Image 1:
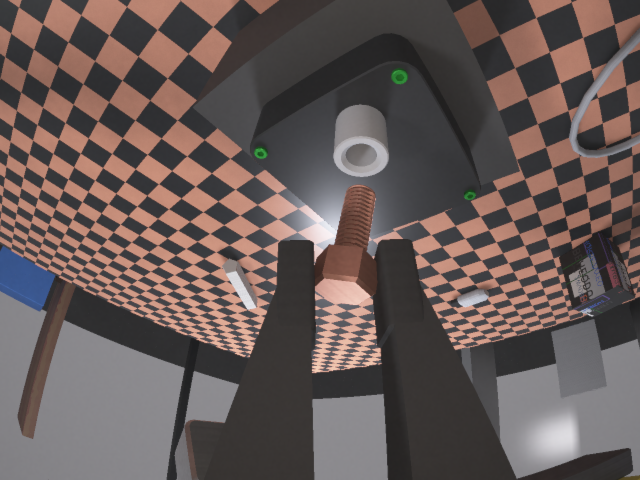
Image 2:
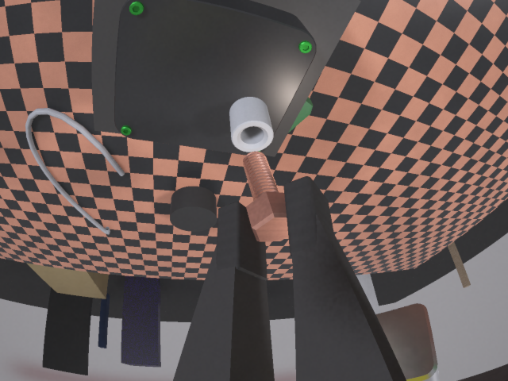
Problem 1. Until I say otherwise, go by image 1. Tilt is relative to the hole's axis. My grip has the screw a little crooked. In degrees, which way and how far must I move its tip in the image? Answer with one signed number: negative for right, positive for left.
8°
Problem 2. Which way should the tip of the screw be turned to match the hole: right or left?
Left
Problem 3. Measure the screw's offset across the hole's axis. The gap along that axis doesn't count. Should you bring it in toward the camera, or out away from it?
In toward the camera
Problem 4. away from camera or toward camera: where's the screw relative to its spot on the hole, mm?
away from camera, 1.4 mm
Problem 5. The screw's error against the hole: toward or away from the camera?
Away
